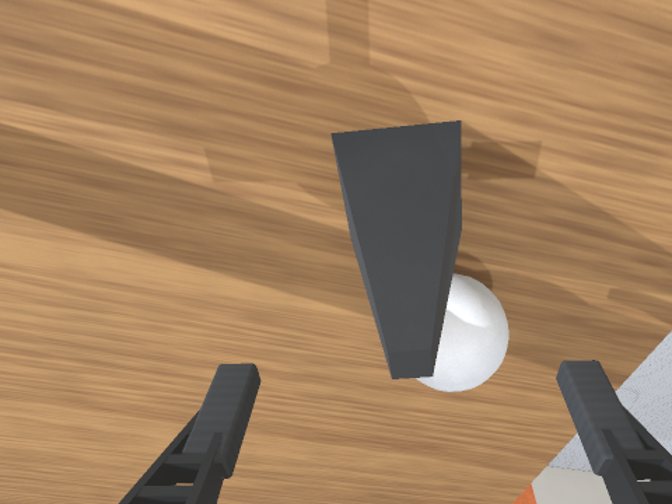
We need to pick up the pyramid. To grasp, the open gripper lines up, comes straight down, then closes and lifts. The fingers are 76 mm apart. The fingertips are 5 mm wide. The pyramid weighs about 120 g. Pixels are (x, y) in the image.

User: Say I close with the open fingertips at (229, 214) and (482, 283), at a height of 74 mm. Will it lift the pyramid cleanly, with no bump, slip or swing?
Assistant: No.
